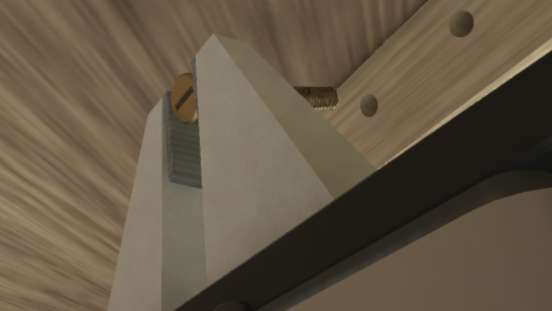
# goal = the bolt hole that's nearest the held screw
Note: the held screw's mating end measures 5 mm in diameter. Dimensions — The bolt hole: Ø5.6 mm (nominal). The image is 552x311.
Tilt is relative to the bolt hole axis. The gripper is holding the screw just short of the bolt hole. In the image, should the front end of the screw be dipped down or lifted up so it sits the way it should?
down
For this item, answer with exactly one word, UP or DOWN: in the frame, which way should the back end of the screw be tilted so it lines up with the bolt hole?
UP
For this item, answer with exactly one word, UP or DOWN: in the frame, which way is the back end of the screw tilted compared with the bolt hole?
DOWN
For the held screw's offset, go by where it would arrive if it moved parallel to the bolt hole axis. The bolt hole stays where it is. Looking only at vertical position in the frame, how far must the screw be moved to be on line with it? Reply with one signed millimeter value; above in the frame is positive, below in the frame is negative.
-1.0 mm
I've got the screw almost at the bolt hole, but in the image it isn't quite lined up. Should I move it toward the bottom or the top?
bottom
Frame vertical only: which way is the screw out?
Toward the top
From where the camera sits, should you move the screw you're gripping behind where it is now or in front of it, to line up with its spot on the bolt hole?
Behind
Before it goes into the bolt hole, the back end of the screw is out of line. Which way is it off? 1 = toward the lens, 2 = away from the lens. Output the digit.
1
